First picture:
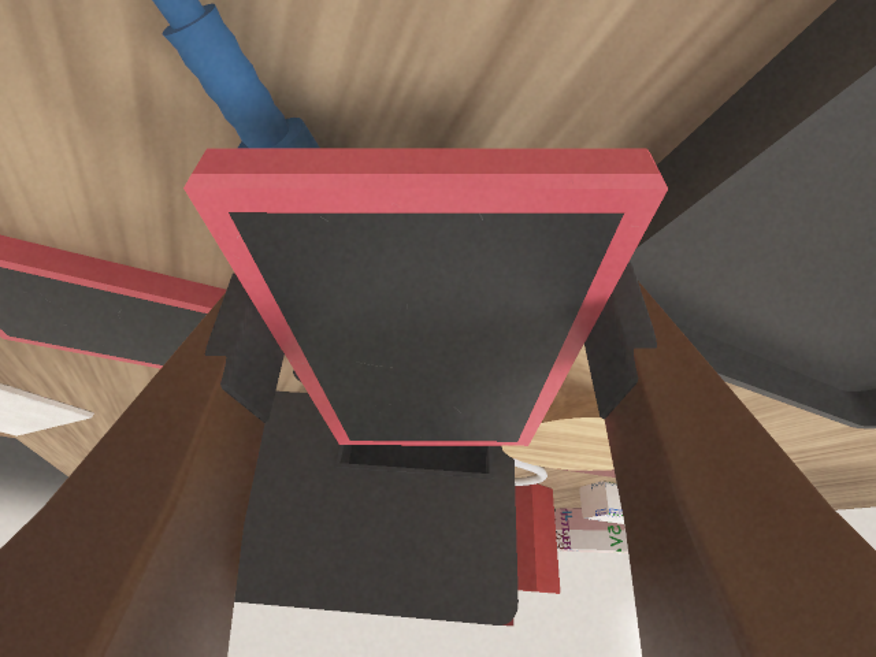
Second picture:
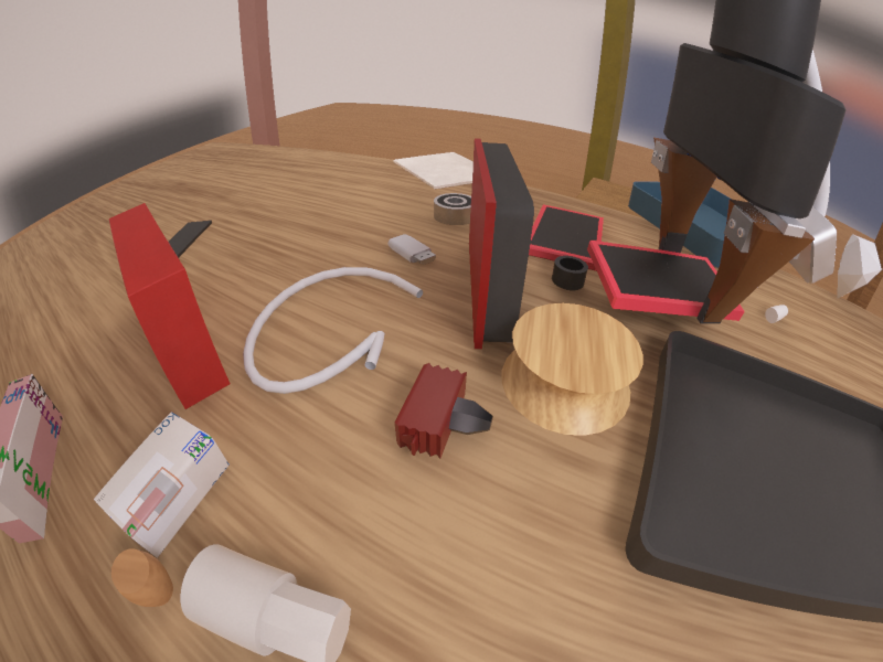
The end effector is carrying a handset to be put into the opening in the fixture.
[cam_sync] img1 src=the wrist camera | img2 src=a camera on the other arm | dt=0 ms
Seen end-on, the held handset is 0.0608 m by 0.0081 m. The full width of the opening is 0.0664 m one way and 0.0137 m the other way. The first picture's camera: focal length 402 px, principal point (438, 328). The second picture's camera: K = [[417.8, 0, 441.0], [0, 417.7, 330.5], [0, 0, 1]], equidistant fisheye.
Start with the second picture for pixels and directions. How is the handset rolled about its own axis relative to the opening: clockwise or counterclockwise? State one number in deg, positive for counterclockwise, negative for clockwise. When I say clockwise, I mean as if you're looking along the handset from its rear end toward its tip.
4
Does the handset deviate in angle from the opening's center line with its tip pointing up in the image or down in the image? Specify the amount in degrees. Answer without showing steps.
Up, 2°
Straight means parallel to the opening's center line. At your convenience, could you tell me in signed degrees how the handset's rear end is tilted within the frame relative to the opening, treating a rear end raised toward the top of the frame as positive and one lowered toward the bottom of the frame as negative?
-2°
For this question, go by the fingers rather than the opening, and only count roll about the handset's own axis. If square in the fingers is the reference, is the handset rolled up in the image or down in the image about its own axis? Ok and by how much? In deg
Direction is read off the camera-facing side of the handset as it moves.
0°
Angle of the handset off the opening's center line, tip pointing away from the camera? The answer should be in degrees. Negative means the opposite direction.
-1
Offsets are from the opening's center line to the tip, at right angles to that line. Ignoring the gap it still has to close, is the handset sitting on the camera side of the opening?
Yes
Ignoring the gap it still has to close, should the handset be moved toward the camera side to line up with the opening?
No
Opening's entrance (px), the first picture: (415, 452)
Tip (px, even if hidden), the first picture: (434, 434)
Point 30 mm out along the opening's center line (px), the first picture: (411, 431)
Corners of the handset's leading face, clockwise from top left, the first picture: (347, 425), (521, 426), (523, 443), (344, 442)
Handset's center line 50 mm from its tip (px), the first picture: (431, 356)
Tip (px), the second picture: (599, 271)
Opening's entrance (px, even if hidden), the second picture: (512, 269)
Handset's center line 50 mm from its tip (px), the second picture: (668, 279)
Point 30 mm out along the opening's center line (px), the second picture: (559, 271)
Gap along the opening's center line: 52.5 mm
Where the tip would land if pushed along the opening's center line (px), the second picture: (516, 266)
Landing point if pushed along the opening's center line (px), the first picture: (436, 472)
